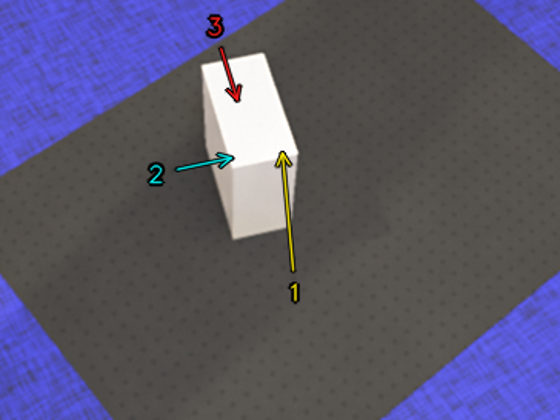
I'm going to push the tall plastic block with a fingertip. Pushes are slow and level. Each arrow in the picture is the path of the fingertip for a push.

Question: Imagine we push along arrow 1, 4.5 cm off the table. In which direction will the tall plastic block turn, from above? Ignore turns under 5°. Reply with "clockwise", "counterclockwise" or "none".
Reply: counterclockwise
